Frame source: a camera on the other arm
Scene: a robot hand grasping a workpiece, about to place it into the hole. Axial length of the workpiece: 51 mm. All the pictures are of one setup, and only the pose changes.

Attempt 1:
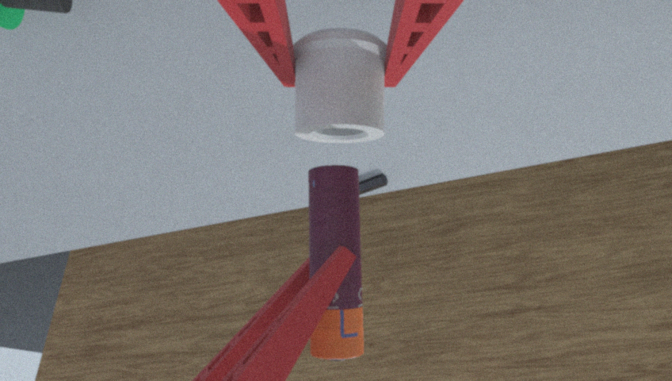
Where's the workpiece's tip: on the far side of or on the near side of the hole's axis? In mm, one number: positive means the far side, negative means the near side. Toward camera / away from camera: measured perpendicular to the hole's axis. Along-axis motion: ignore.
-3
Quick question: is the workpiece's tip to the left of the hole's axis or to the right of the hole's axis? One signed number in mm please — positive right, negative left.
-2
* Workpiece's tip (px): [333, 169]

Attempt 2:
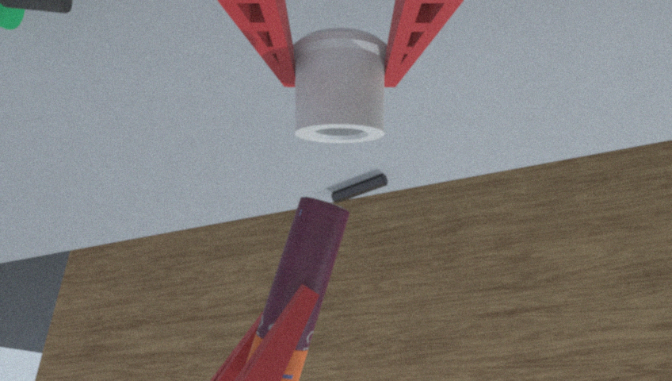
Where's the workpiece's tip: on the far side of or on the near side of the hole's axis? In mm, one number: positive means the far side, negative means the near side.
-6
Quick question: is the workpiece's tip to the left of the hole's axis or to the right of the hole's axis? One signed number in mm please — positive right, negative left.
-4
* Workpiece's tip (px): [325, 204]

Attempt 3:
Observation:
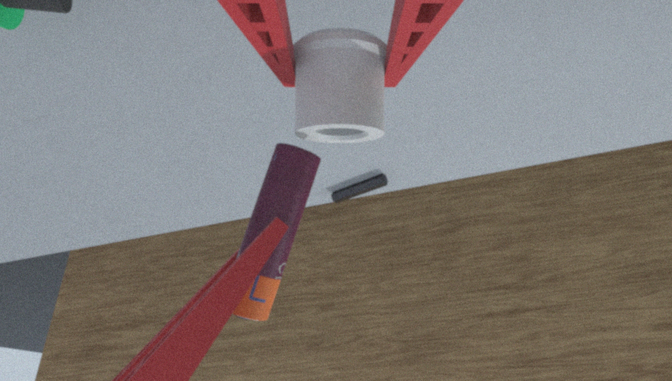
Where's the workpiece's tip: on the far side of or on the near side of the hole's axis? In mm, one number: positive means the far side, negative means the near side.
+5
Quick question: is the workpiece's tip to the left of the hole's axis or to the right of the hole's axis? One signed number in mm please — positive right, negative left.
-12
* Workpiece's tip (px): [299, 151]

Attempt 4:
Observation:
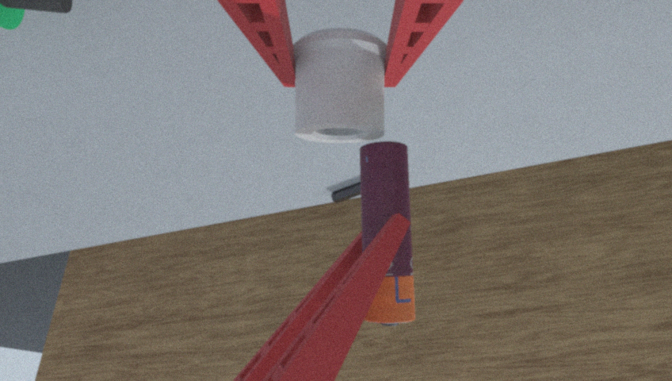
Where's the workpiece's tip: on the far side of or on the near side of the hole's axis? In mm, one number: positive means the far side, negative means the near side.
+4
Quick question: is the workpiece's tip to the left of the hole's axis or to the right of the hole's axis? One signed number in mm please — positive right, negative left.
+13
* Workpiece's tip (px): [383, 147]

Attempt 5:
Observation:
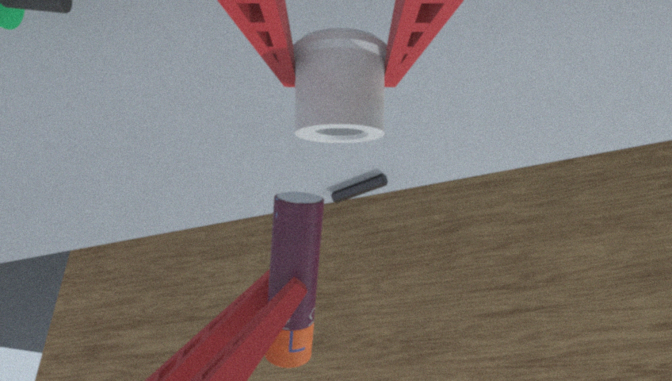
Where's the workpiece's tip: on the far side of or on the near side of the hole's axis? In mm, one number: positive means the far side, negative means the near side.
-2
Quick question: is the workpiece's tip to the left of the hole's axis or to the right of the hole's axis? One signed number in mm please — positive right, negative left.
-11
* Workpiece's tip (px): [299, 196]

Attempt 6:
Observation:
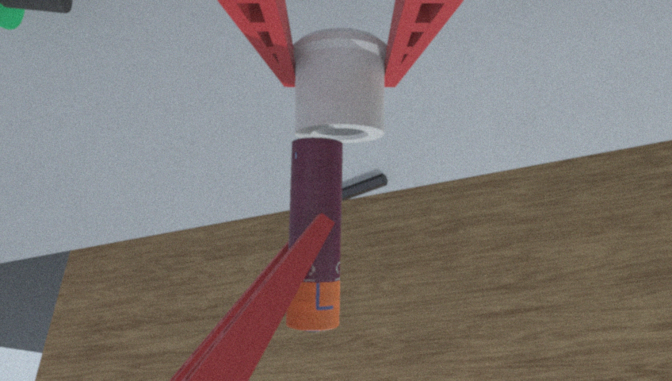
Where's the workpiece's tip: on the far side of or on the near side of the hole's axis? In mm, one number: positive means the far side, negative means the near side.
-6
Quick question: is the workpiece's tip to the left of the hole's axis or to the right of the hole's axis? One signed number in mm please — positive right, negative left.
-6
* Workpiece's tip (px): [317, 142]

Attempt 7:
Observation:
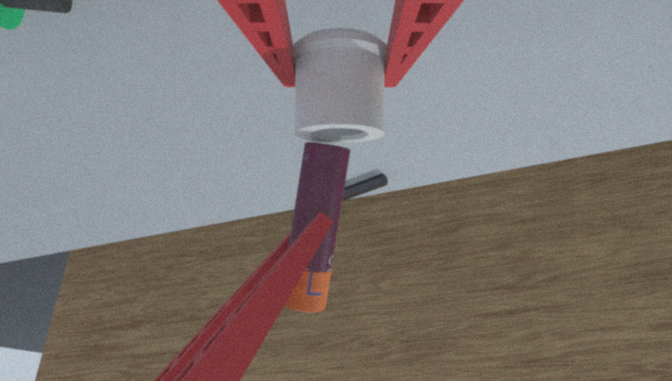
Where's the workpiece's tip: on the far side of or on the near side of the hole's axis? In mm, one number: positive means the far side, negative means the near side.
+6
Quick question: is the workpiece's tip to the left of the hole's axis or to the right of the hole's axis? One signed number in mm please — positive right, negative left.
-4
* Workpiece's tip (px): [327, 145]

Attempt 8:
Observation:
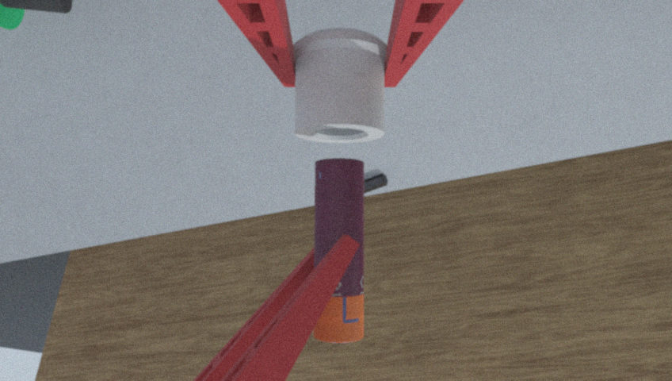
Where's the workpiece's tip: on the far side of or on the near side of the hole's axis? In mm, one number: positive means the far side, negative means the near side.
0
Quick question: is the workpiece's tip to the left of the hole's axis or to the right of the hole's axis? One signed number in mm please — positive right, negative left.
0
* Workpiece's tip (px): [339, 161]
